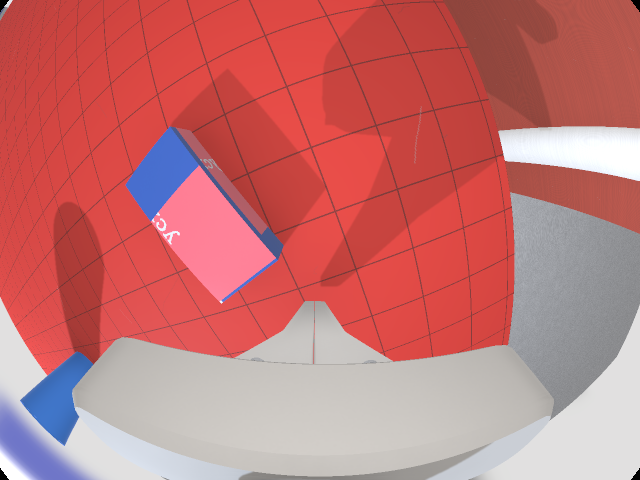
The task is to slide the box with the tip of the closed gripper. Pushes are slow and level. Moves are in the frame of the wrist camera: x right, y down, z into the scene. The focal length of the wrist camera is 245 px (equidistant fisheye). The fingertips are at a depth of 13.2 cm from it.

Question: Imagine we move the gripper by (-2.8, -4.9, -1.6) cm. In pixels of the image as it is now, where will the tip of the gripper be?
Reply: (256, 213)

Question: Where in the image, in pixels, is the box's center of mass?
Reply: (200, 214)

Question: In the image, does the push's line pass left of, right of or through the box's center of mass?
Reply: Right of it

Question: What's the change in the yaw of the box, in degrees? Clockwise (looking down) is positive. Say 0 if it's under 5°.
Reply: -18
